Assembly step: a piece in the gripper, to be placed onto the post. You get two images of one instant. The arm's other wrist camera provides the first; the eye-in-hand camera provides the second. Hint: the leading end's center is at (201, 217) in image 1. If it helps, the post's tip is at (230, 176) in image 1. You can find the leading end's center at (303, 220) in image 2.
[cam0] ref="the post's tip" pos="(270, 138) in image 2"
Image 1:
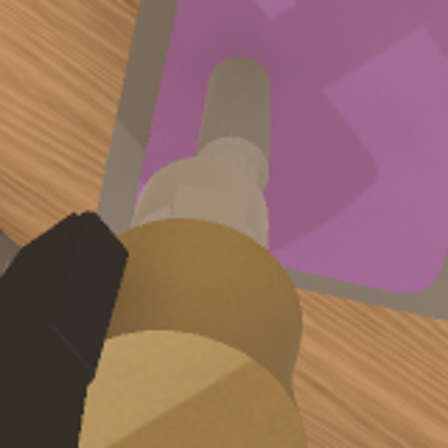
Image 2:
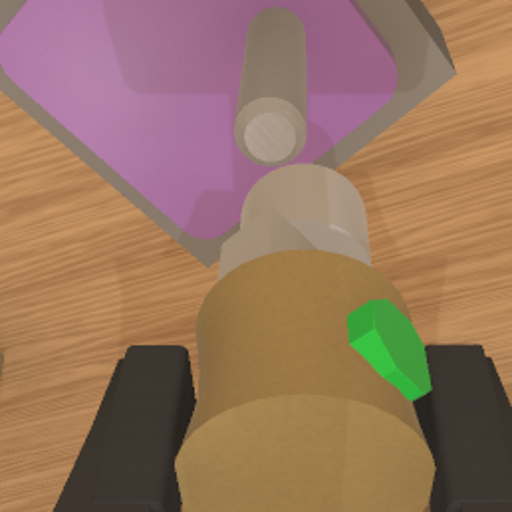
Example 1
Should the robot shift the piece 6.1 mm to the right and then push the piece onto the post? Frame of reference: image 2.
Not yet. That move goes the wrong way. Shift the piece 6.1 mm to the left. Then push it straight on.
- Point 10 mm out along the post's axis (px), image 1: (228, 202)
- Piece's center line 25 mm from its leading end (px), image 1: (188, 308)
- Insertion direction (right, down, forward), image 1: [0.05, -0.27, 0.96]
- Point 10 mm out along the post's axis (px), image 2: (268, 165)
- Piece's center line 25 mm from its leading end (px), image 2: (304, 322)
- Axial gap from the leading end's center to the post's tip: 26.3 mm
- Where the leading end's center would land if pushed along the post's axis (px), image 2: (303, 141)
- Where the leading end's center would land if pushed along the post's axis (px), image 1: (212, 148)
